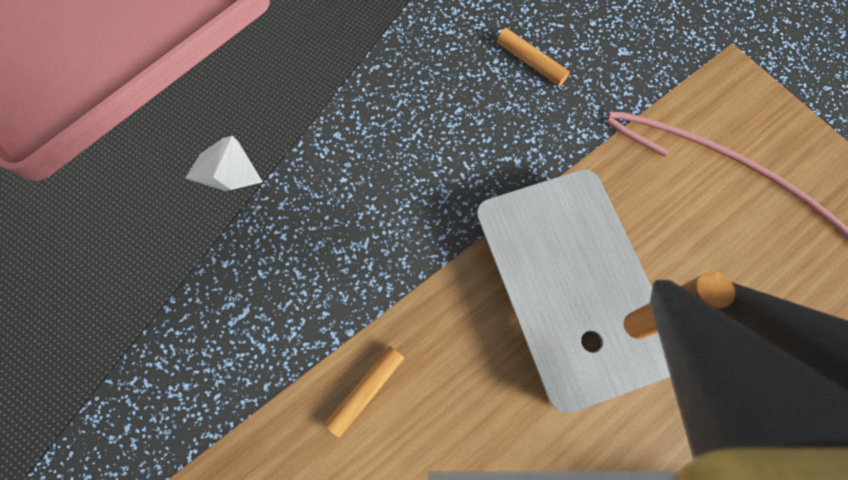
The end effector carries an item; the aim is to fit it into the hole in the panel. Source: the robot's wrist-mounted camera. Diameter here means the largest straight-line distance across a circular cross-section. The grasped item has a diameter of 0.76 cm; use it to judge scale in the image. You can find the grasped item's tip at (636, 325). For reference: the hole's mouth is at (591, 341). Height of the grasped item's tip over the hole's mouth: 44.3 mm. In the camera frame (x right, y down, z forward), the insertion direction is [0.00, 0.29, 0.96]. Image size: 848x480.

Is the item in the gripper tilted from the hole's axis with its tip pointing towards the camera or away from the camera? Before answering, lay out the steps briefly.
If it were straight, the item would be seen about 25° from end-on
It's seen about 27° from end-on
Its rear end leans 27 - 25 = 2° away from the camera, so its tip points towards the camera
=> Towards
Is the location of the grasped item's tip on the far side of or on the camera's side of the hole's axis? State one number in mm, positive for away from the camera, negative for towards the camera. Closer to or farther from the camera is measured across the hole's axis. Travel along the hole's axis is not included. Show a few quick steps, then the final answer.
Tip at (636, 325), hole at (591, 341)
Gap along the axis ≈ 44.3 mm
Pushed straight in, it lands at (584, 340)
Its miss has a component of 6.2 px towards the camera
Scale that way ≈ 2.68 px/mm
Offset = 6.2 / 2.68 = 2.3 mm
=> -2.3
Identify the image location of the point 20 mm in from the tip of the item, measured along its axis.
(674, 308)
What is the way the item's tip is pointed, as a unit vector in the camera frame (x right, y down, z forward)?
[-0.02, 0.37, 0.93]
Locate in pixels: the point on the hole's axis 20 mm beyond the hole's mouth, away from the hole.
(612, 335)
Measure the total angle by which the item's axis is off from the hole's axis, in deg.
5
